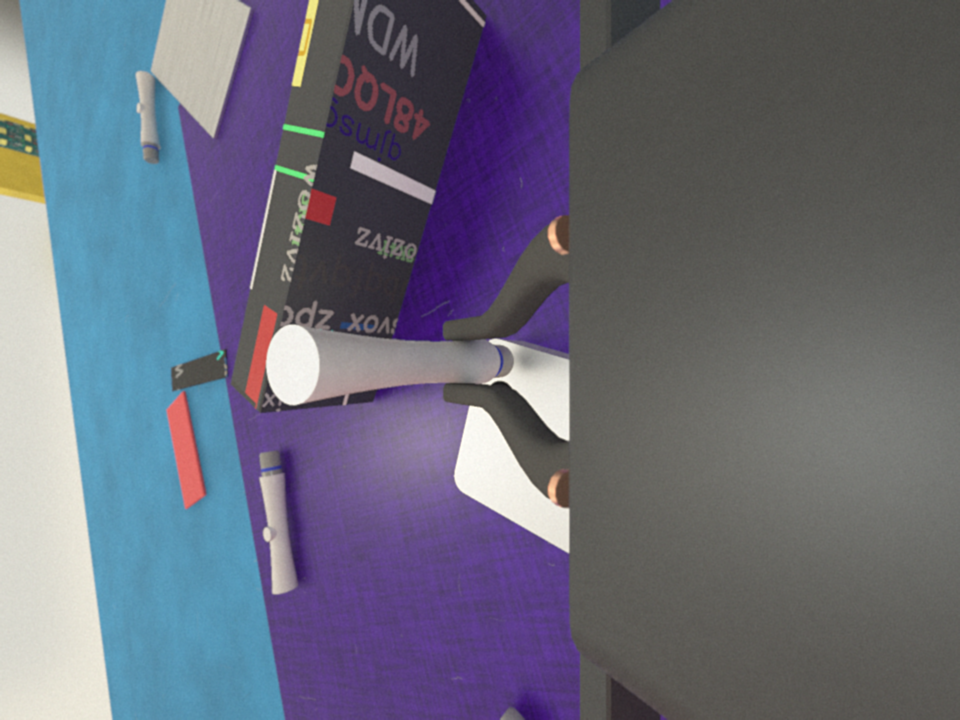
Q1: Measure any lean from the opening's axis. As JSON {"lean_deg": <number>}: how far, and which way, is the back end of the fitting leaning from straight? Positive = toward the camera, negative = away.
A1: {"lean_deg": 6}

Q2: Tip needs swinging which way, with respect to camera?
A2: Toward the camera.

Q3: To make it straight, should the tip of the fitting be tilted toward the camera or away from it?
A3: The tip should be tilted 6° toward the camera.

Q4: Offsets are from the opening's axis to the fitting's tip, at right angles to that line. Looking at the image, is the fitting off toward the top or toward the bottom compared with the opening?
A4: It's off toward the top of the image.

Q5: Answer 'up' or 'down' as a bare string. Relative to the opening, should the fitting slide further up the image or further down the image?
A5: down

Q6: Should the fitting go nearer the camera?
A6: No

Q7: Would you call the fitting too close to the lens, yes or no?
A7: Yes

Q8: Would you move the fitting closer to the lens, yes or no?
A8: No
